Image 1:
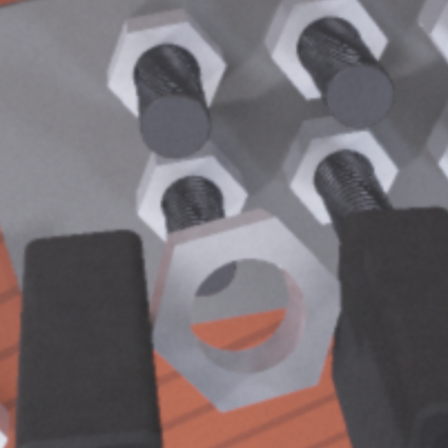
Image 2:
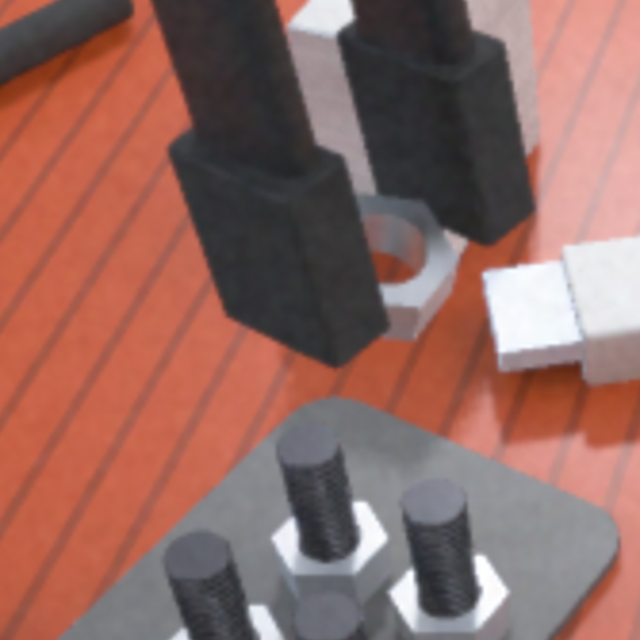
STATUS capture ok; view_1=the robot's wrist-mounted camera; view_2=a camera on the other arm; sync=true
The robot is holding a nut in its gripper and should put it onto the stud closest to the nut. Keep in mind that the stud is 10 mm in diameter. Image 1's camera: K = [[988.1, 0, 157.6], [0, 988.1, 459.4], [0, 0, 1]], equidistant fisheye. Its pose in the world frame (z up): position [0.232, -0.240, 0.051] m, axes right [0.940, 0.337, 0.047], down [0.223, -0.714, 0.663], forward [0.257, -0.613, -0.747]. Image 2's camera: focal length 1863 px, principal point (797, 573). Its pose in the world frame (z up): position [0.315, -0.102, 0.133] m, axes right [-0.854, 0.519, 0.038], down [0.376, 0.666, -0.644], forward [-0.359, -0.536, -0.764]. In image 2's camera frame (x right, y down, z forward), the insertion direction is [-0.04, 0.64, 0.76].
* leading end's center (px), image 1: (235, 298)
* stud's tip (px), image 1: (175, 127)
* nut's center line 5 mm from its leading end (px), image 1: (242, 308)
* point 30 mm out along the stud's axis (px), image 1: (192, 231)
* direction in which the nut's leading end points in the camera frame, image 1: [-0.07, -0.35, 0.93]
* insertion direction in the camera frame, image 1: [-0.05, -0.66, 0.75]
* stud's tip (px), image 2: (433, 500)
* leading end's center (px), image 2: (378, 285)
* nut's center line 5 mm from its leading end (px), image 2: (382, 264)
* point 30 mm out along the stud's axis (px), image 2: (409, 353)
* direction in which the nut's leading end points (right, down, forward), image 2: [-0.30, 0.41, 0.86]
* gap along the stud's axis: 44 mm
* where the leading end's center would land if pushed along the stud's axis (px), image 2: (418, 512)
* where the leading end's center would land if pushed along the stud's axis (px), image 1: (198, 126)

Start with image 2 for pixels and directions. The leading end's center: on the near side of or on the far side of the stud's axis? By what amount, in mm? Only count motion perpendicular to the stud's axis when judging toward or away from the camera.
near side, 2 mm

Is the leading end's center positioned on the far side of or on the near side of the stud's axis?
near side

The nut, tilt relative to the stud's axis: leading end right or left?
left

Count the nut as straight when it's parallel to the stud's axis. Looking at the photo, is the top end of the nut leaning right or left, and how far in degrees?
Right, 11.3°

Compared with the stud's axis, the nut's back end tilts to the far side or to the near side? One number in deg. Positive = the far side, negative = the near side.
-18.0

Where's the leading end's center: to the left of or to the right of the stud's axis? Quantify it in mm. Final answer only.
left, 2 mm

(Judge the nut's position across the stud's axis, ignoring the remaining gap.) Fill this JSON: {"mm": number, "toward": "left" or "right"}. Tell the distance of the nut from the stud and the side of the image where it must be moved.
{"mm": 2, "toward": "right"}
